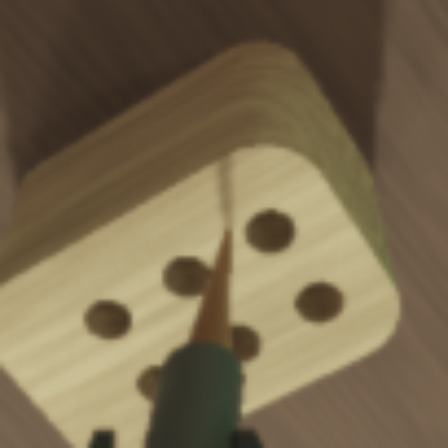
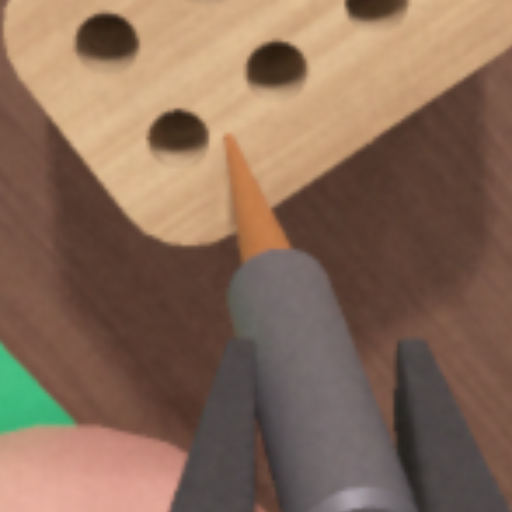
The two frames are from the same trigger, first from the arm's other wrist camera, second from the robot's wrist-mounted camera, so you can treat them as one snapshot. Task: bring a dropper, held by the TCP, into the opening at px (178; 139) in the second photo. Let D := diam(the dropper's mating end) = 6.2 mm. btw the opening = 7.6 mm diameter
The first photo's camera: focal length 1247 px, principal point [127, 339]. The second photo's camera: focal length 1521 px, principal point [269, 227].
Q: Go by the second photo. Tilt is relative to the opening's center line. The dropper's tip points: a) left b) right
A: a

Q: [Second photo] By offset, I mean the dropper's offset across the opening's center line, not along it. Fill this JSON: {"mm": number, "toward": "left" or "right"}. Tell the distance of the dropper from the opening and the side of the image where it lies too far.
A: {"mm": 6.1, "toward": "right"}

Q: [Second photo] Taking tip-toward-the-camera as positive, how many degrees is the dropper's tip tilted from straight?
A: 4 degrees

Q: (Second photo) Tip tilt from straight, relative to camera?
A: 4° toward the camera.

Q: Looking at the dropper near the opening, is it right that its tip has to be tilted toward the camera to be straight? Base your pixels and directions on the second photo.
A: No
